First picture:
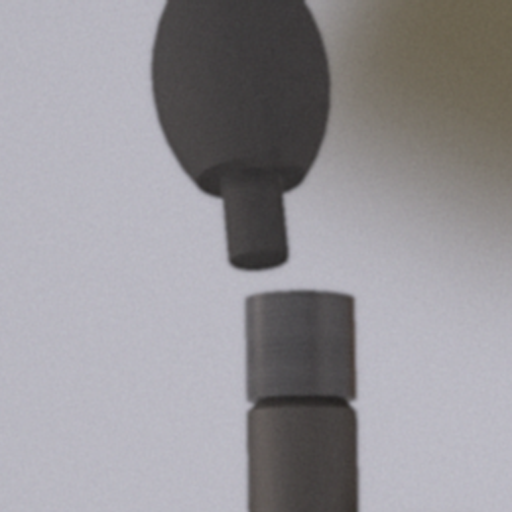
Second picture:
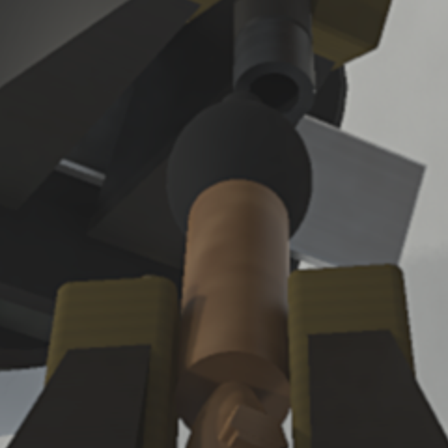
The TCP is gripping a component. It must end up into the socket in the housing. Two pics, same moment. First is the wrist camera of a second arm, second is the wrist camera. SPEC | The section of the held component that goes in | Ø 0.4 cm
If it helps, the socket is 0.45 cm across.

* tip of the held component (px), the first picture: [259, 261]
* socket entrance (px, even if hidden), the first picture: [299, 299]
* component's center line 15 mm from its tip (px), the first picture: [237, 45]
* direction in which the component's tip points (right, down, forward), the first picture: [0.12, 0.97, -0.21]
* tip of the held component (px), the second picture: [242, 110]
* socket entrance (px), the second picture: [274, 94]
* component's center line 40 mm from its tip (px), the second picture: [233, 382]
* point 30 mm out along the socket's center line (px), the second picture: [278, 336]
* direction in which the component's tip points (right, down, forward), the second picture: [-0.07, -0.50, 0.86]
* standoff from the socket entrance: 2.2 mm
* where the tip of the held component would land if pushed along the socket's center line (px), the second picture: [242, 95]
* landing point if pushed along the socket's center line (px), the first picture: [259, 296]

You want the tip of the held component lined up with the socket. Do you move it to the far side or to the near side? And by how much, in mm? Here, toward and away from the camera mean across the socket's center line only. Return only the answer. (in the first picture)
far side, 1.1 mm

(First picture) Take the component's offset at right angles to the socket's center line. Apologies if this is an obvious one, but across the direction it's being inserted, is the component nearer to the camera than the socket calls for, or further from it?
nearer

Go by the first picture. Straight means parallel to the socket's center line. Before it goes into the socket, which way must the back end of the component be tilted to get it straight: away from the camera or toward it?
The back end must be tilted 10° toward the camera.

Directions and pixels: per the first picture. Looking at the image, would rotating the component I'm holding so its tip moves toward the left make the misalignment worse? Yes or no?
No

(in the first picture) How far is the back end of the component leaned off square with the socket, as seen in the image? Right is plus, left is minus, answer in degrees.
-4°

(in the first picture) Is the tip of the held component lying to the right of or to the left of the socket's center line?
left

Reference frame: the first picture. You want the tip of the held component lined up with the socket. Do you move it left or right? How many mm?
right, 2.5 mm

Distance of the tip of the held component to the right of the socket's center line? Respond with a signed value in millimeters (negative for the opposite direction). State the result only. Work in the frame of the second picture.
-2.8
